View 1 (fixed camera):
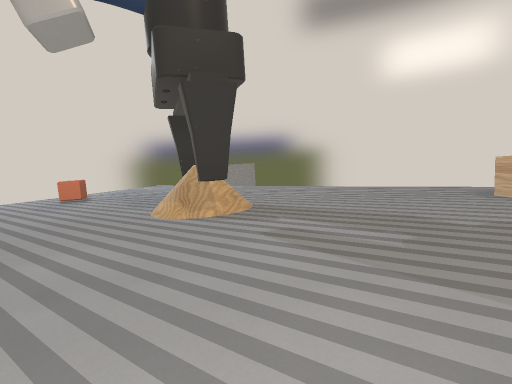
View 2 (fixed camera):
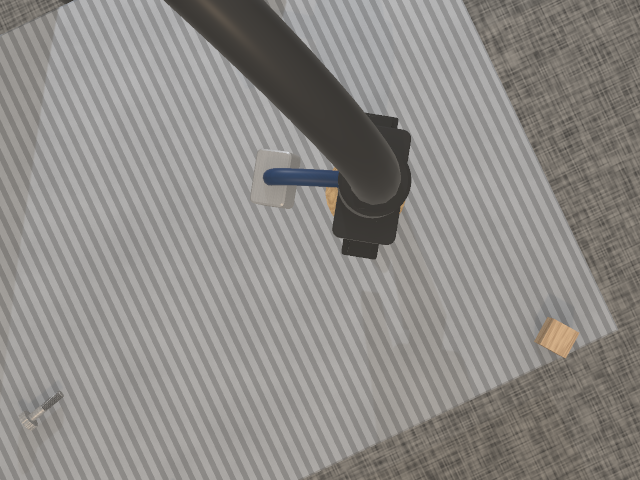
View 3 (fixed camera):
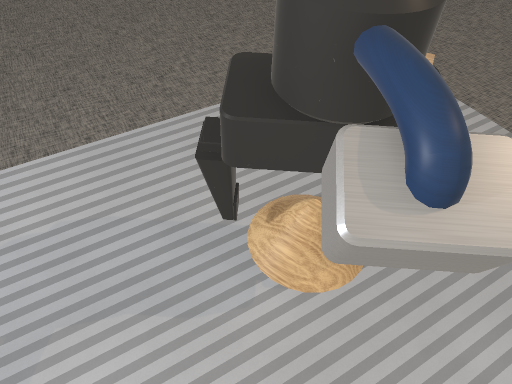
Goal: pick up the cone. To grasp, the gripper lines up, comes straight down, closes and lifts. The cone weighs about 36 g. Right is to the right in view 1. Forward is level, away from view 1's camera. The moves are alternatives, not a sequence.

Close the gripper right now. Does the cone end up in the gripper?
No

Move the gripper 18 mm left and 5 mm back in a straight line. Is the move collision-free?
Yes

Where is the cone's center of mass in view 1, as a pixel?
(201, 196)
